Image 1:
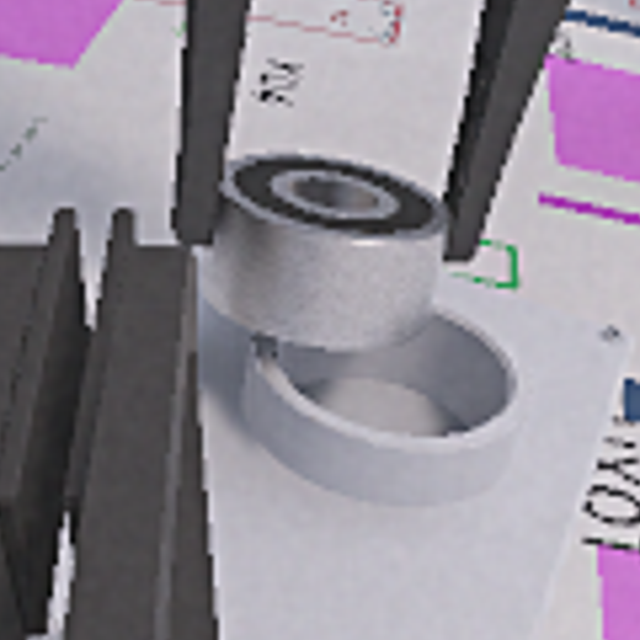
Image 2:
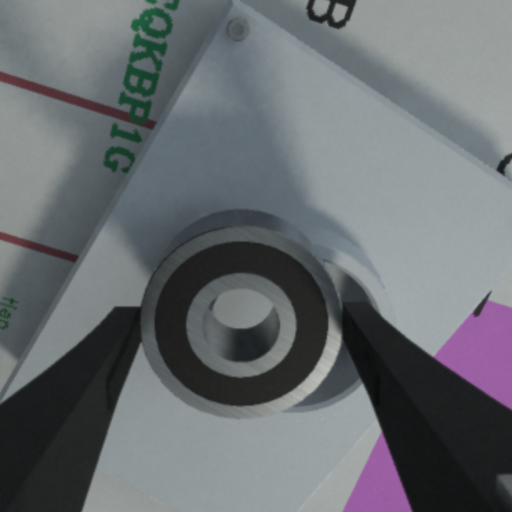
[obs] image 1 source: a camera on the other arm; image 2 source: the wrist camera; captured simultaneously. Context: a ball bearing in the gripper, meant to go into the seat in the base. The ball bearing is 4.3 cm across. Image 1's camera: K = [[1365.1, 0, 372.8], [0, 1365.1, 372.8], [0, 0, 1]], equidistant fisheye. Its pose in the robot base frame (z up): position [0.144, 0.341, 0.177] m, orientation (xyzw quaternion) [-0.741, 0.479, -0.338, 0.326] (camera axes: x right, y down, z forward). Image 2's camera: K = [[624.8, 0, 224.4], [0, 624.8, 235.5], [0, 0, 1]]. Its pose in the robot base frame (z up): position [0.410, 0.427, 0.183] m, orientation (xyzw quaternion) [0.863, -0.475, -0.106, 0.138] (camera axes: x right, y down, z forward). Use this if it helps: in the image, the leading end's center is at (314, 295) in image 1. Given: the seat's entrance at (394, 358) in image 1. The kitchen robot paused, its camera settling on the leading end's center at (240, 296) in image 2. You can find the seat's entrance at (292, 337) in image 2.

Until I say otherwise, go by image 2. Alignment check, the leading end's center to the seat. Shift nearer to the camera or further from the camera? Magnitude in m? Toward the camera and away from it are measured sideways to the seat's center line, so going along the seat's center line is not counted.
Further, 0.014 m
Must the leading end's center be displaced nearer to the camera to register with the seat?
No
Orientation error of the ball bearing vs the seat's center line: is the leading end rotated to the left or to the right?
Left
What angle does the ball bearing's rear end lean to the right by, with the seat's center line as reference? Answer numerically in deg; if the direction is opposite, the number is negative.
2.3
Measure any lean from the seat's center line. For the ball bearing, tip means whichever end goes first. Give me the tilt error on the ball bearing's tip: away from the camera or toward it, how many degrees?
Away from the camera, 7.6°
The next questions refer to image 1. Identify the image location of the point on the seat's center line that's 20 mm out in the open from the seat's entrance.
(417, 264)
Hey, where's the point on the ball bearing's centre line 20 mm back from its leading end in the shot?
(333, 194)
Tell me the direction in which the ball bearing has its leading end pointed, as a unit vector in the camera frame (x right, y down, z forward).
[-0.19, 0.88, 0.44]
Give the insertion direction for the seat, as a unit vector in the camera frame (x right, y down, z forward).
[-0.19, 0.81, 0.56]
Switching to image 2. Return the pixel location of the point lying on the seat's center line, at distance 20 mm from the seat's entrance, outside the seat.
(296, 381)
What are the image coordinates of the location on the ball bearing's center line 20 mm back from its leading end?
(241, 325)
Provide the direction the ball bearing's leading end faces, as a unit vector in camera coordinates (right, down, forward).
[0.02, -0.21, 0.98]
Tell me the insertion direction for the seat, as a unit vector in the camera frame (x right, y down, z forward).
[0.05, -0.34, 0.94]
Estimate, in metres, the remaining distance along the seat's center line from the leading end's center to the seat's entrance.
0.004 m
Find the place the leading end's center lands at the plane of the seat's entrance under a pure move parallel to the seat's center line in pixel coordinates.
(241, 289)
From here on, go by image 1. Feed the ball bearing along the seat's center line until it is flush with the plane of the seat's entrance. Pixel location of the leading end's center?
(310, 315)
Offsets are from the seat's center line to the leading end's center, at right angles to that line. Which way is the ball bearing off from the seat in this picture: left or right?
left
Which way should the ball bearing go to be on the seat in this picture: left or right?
right
